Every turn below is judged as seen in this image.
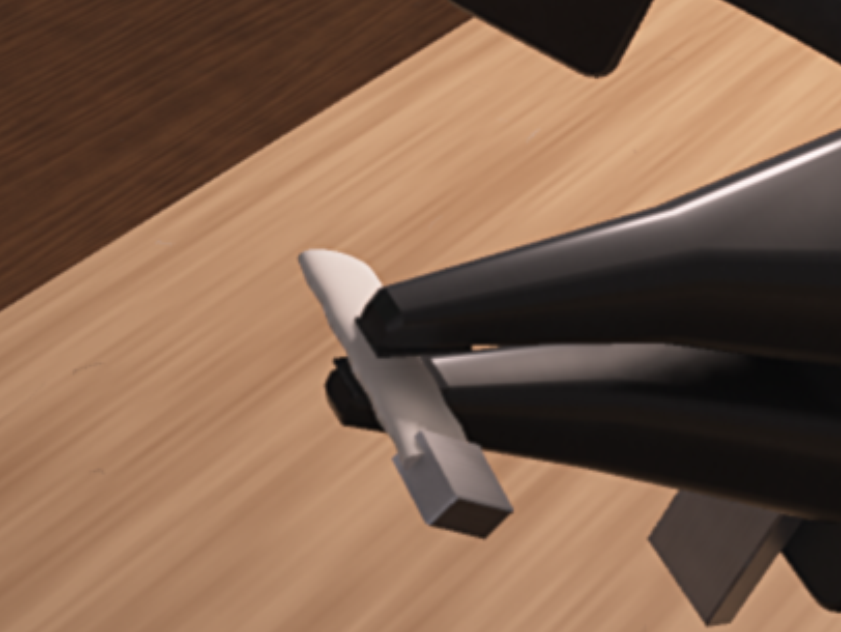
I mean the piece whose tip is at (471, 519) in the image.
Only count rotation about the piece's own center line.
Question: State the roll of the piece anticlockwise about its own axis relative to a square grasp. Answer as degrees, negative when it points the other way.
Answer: -18.7
